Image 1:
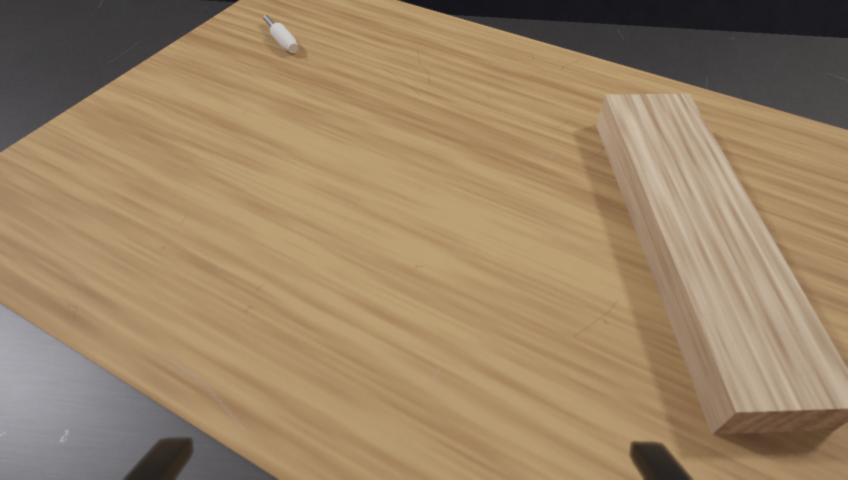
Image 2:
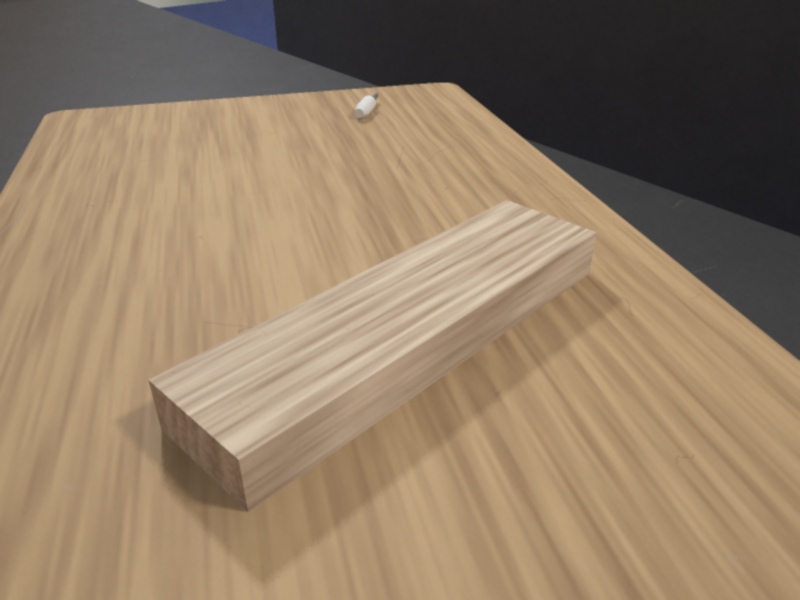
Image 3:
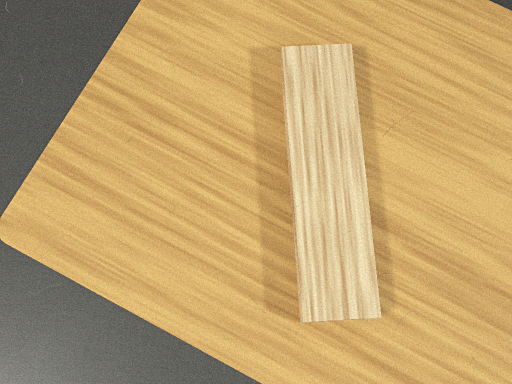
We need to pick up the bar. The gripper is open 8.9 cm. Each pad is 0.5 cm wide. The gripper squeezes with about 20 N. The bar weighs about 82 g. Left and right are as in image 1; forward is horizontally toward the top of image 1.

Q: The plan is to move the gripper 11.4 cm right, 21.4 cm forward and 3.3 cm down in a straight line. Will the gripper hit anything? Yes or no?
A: No
